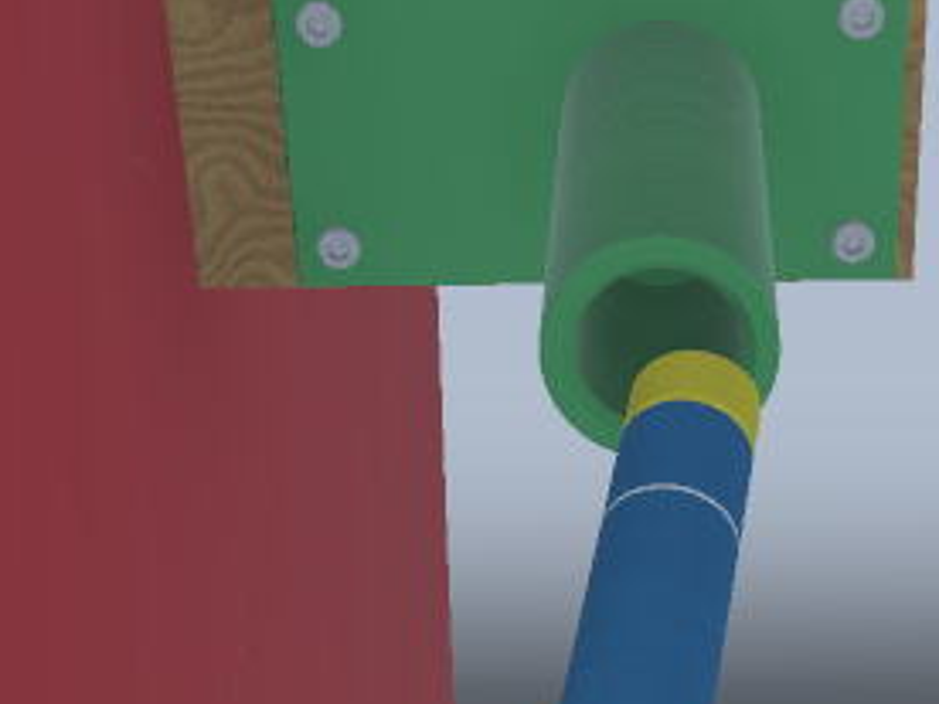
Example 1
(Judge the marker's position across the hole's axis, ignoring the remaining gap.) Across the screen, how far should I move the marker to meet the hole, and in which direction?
3.5 mm to the left

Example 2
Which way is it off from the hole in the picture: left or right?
Right

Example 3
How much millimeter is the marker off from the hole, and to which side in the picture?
3.5 mm to the right

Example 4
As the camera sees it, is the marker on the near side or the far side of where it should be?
the far side

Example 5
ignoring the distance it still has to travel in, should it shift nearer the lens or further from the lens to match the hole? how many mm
nearer the lens, 1.5 mm

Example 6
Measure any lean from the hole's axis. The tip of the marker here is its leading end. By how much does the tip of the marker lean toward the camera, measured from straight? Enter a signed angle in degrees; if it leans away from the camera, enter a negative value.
10°

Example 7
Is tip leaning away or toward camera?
toward

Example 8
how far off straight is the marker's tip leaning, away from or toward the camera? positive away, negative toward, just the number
-10°

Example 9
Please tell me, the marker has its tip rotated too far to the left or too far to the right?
Too far to the right.

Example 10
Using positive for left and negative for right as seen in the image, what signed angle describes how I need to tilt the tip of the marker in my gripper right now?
7°

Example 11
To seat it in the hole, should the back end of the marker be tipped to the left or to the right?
right
